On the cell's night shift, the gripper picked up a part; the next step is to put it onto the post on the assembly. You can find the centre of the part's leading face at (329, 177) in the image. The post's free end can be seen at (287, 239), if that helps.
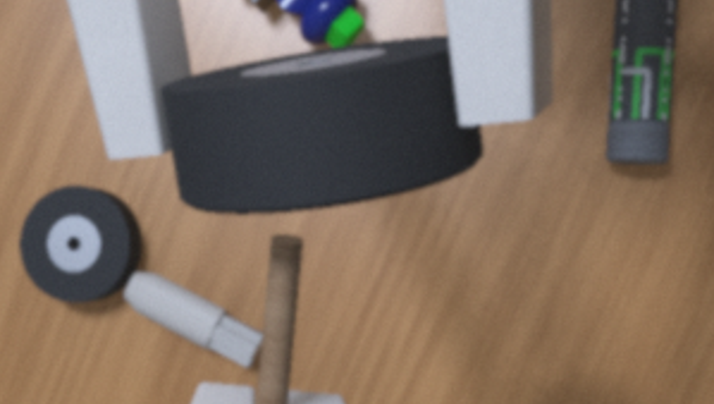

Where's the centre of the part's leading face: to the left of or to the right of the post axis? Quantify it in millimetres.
Right, 4.8 mm

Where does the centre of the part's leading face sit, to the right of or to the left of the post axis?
Right

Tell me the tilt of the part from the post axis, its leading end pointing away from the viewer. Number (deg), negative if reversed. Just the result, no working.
-4

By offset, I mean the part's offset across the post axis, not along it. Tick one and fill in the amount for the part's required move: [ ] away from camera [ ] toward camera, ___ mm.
Away from camera, 1.9 mm

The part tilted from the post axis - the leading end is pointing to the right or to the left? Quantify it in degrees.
Right, 14 degrees

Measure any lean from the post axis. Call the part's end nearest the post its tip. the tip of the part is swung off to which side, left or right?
right
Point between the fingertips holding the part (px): (319, 131)
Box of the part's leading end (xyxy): [180, 145, 484, 216]
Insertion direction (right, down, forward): [-0.07, 0.95, 0.29]
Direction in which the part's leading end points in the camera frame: [0.17, 0.97, 0.19]
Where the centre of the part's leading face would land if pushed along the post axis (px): (322, 247)
